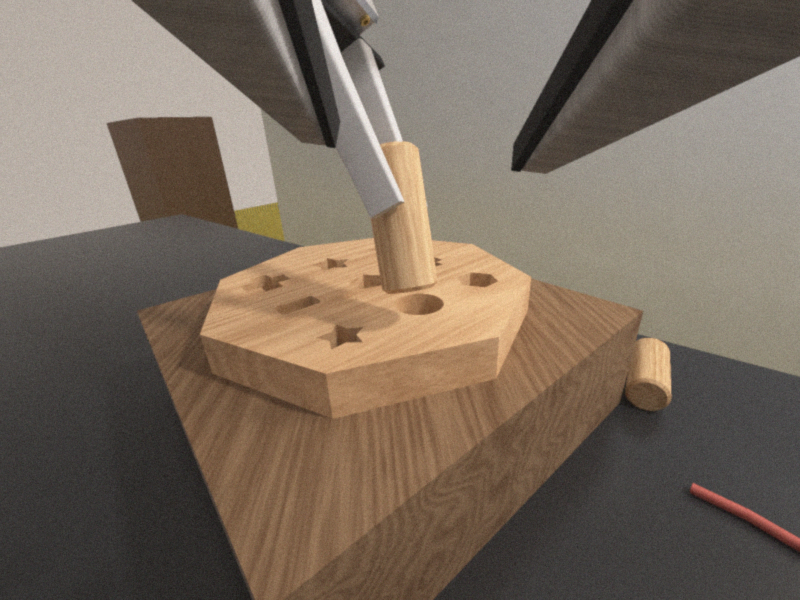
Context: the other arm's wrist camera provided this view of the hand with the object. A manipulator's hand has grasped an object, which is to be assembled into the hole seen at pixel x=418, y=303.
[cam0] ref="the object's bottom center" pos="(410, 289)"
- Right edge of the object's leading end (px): (433, 286)
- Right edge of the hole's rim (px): (443, 302)
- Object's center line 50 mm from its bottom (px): (392, 176)
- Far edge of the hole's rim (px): (418, 293)
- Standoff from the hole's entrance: 19.2 mm
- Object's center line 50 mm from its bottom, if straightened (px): (405, 173)
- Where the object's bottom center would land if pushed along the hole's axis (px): (411, 326)
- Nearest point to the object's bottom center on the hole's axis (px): (418, 269)

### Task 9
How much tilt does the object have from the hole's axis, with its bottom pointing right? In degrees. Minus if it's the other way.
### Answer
7

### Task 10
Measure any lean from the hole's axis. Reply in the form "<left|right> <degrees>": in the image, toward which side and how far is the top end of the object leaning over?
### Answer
left 7

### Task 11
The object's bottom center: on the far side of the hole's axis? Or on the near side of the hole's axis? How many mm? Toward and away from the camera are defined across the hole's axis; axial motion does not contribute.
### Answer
Near side, 24.9 mm

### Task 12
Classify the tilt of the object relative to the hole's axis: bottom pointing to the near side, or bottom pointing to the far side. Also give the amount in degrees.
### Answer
Near side, 18°
